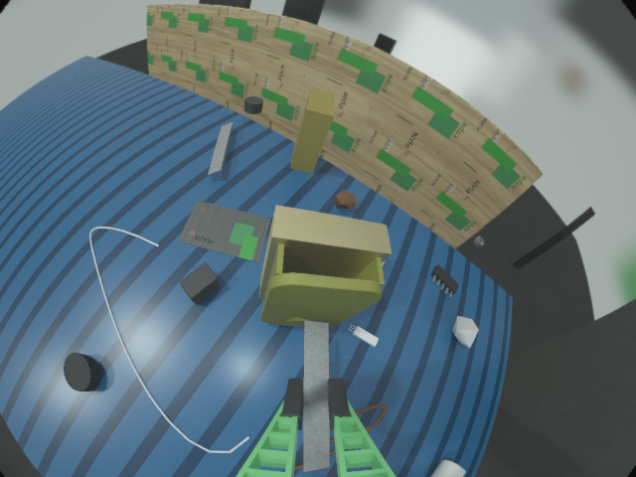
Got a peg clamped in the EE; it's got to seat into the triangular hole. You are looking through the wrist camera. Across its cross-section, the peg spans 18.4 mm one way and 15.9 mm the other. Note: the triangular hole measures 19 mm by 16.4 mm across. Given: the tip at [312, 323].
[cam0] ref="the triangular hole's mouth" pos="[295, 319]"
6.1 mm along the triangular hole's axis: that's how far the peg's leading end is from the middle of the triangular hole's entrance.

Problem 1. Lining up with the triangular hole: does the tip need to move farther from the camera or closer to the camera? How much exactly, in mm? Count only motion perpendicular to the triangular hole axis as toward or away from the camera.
Unclear from this view: probably between 5.0 mm farther and 19.0 mm farther. I'd look again from closer, or from another side.
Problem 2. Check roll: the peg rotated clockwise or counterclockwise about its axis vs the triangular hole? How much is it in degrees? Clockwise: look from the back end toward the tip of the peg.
Counterclockwise, 16°
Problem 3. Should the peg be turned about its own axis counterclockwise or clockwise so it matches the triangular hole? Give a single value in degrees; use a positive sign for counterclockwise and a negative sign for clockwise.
-16
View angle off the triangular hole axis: 77°
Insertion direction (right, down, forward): [0.00, -0.86, 0.52]
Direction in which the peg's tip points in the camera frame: [0.00, -0.86, 0.52]
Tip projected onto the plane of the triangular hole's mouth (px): [312, 314]
